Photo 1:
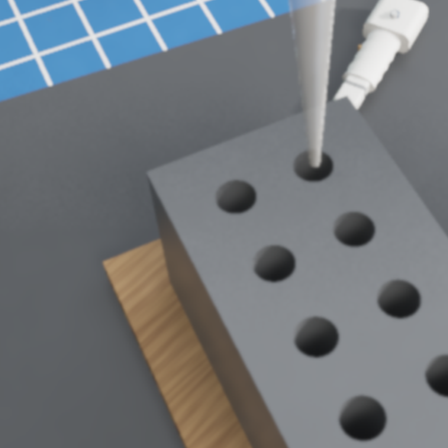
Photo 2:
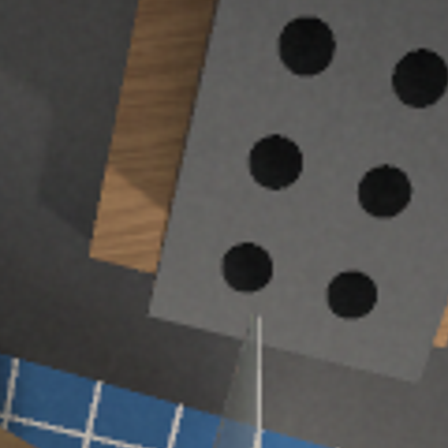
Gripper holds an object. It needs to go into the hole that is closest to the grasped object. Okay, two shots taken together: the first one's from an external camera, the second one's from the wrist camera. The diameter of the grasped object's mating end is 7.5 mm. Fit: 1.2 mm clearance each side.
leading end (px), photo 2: (255, 317)
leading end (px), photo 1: (314, 163)
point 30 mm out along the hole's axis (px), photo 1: (319, 263)
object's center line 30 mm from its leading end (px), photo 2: (241, 417)
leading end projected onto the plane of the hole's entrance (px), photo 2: (263, 163)
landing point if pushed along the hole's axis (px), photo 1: (309, 343)
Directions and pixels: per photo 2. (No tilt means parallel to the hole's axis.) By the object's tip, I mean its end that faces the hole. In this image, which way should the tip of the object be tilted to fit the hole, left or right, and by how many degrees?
Left, 2 degrees
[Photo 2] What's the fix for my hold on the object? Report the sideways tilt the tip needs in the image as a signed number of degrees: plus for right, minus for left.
-2°
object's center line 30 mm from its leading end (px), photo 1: (312, 30)
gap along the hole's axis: 63.2 mm
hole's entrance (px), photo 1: (316, 336)
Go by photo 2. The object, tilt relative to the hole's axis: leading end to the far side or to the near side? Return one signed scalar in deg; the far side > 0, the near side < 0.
0
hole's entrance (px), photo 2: (275, 162)
